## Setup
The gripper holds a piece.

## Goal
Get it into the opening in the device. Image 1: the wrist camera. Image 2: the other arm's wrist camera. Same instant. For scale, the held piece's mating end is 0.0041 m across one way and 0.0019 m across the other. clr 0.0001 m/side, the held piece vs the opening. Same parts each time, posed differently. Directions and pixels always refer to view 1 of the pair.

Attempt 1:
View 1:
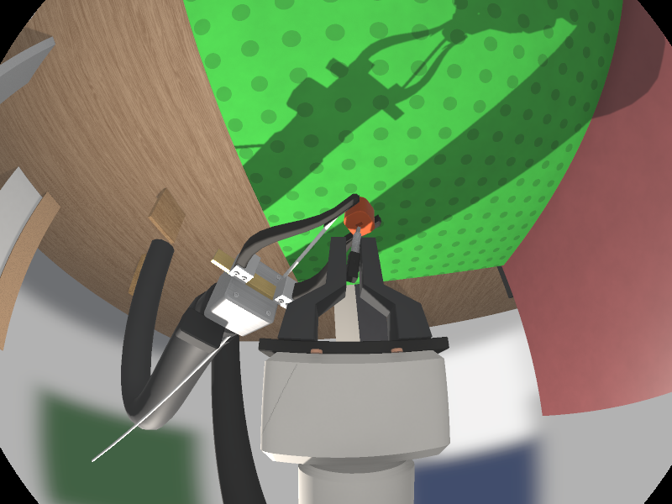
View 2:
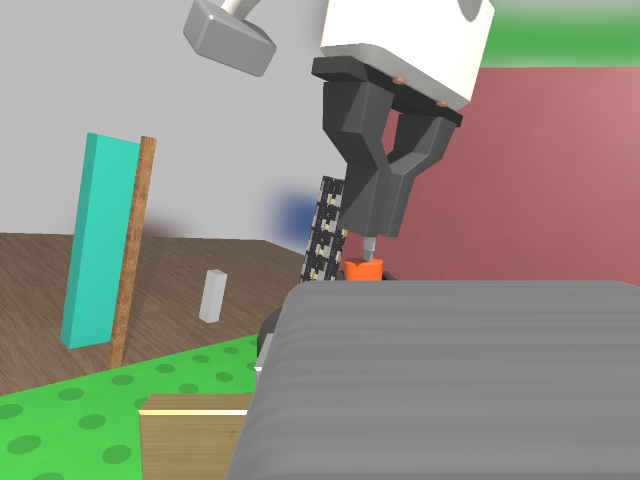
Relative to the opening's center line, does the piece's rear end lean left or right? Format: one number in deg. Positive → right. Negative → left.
-5
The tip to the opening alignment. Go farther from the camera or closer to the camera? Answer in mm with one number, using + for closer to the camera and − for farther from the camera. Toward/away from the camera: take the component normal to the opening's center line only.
3
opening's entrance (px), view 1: (359, 224)

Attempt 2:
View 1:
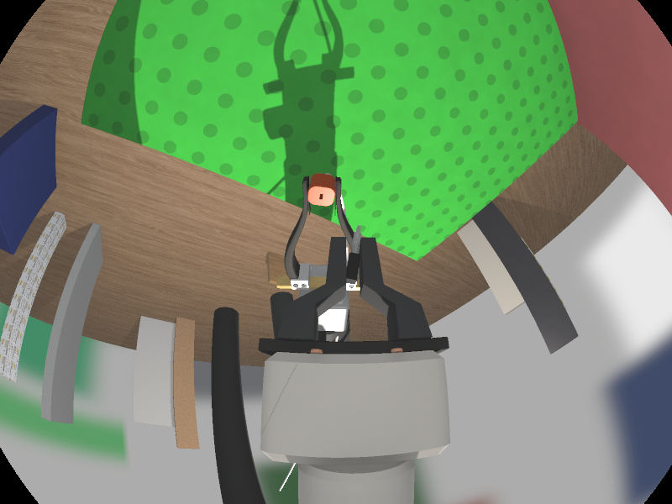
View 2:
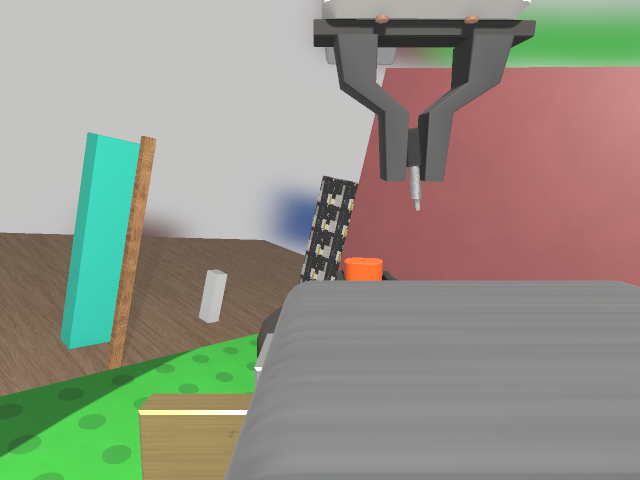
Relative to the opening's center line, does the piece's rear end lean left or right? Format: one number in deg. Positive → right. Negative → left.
-9
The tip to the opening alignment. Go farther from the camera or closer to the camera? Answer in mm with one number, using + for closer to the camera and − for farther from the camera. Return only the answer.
5
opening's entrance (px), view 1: (321, 196)
